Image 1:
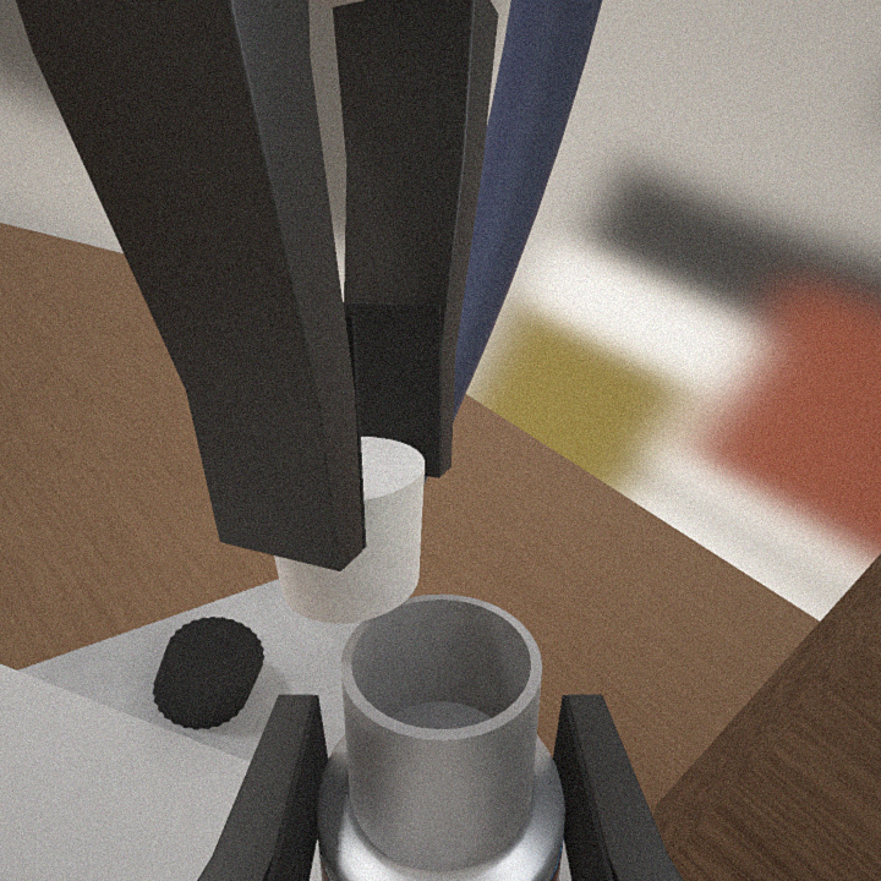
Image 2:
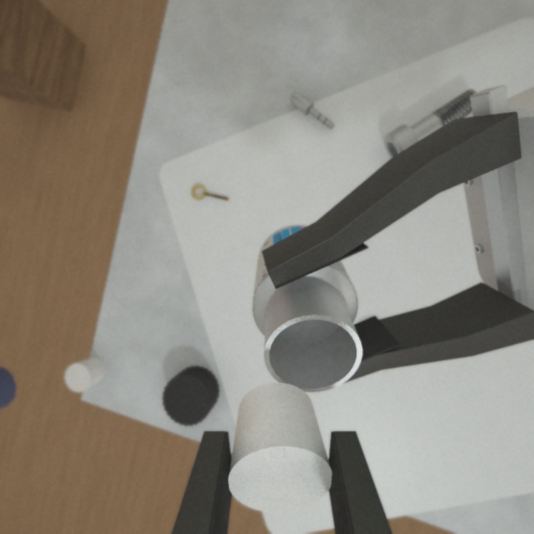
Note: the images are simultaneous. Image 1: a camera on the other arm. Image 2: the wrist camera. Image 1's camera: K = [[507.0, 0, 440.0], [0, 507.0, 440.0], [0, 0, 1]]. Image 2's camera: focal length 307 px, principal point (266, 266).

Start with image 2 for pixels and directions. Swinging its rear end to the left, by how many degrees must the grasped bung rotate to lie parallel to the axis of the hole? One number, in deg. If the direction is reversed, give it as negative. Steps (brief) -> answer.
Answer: Leading end at (276, 411)
20 mm back along its center line: (279, 465)
If it were straight, that would be at (276, 465)
The difference has a component of 3.2 px to the right
At about 3.23 px/mm, that's 3.2 / 3.23 = 1.0 mm
Its rear end leans asin(1.0 / 20) = 3° that way, so its leading end points to the left
Answer: 3
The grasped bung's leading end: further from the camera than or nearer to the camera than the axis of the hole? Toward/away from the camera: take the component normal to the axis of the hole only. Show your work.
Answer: Image 2: leading end at (276, 411), hole at (312, 356)
Image 1: leading end at (351, 576), hole at (441, 653)
Let g be the gap along the axis, d the offset away from image 2's camera, and s the offset to the right in image 2
s ≈ -14.3 mm
In image 2 it looks 17.4 mm out along the axis: 0.66 g + 0.75 d + 0.08 s = 17.4
In image 1 it looks -18.4 mm across the axis (right is positive): -0.95 d - 0.31 s = -18.4
Solving: g = 0.8 mm, d = 24.0 mm
Answer: Further
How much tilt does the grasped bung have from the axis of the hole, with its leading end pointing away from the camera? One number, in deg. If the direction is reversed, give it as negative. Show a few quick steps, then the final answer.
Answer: Leading end at (276, 411)
20 mm back along its center line: (279, 465)
If it were straight, that would be at (276, 465)
The difference has a component of 0.3 px nearer to the camera
At about 2.09 px/mm, that's 0.3 / 2.09 = 0.1 mm
Its rear end leans asin(0.1 / 20) = 0° that way
Answer: 0
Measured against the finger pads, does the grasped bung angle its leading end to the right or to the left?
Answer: Left
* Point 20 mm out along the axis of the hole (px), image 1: (441, 547)
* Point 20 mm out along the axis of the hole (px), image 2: (320, 405)
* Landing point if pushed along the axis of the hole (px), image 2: (276, 409)
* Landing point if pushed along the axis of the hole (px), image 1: (352, 580)
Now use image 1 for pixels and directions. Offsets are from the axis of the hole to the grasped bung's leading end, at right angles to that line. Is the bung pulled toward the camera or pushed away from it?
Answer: pushed
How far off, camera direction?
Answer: 23.0 mm too far from the camera.
